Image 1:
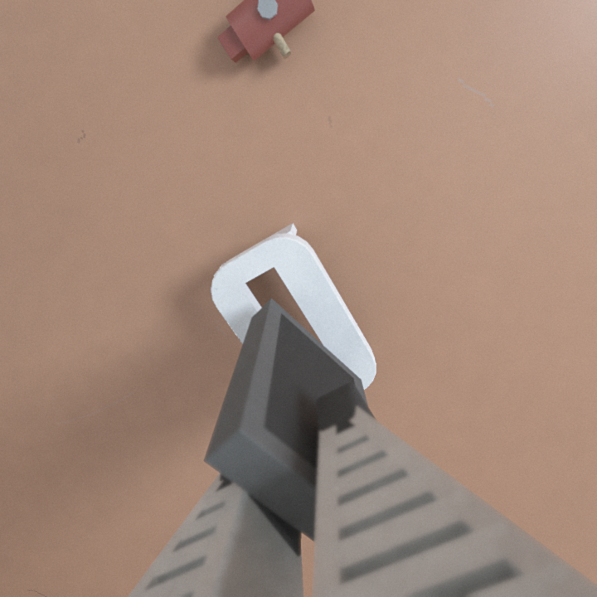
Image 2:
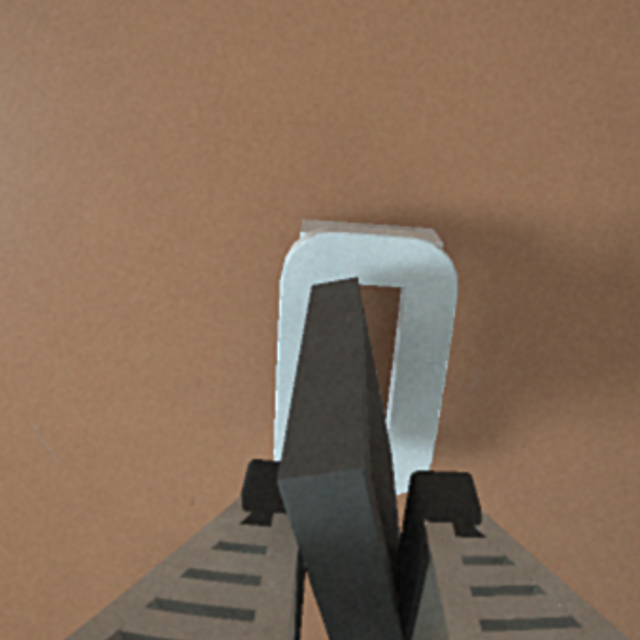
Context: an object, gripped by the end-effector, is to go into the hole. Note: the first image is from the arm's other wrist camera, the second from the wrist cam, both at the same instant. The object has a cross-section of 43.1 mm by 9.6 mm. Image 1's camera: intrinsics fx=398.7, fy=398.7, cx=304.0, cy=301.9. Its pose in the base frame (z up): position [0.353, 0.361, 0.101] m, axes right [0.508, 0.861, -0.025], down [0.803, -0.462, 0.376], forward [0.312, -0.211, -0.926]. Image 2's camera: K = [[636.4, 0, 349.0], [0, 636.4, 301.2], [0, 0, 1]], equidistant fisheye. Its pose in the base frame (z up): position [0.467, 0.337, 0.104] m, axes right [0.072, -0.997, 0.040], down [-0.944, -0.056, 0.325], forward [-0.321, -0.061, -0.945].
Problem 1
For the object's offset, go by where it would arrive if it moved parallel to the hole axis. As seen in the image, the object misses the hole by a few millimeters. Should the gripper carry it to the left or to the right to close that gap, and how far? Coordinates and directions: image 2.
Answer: To the right, 2.1 mm
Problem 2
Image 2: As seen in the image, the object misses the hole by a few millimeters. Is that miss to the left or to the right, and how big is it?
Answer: To the left, 2.1 mm
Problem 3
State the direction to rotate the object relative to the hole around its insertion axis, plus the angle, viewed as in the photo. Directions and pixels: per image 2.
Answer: clockwise, 15°
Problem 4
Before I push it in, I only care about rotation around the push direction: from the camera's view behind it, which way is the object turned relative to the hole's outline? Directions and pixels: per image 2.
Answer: Counterclockwise
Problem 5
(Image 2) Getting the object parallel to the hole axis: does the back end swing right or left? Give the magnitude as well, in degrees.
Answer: right, 2 degrees
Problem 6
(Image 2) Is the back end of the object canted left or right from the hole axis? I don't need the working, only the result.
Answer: left
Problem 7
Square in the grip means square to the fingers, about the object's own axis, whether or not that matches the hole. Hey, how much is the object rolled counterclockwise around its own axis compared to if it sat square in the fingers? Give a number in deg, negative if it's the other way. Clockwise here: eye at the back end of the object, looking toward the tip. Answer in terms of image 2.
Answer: 15
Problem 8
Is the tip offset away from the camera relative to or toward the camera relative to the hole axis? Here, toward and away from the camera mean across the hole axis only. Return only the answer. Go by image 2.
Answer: toward
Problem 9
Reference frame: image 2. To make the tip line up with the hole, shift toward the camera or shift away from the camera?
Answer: away
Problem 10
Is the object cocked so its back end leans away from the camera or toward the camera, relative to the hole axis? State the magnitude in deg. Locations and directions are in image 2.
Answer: away, 1 degree
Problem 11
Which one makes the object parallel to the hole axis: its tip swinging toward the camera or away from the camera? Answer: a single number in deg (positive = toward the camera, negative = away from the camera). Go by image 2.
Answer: -1
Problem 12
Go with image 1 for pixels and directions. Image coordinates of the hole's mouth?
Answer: (292,331)
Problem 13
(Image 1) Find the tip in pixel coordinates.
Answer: (308,349)
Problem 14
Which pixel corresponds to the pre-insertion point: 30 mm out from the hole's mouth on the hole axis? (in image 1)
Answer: (287,378)
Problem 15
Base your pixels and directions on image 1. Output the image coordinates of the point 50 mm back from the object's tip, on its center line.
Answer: (309,449)
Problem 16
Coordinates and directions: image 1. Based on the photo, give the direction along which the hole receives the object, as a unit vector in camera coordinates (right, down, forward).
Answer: [0.03, -0.38, 0.93]
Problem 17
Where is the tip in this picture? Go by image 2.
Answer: (354,374)
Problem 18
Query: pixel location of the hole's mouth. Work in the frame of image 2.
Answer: (364,383)
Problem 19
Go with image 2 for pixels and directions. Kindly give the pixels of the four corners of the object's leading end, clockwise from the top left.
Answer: (311,284), (357,275), (392,452), (351,459)
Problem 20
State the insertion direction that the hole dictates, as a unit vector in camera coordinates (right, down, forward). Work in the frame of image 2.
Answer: [-0.04, -0.32, 0.94]
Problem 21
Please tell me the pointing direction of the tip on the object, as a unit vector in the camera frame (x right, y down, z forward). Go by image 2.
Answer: [0.00, -0.34, 0.94]
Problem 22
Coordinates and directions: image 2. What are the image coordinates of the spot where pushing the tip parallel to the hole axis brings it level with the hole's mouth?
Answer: (352,360)
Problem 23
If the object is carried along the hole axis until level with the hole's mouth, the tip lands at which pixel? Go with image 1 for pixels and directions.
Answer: (308,339)
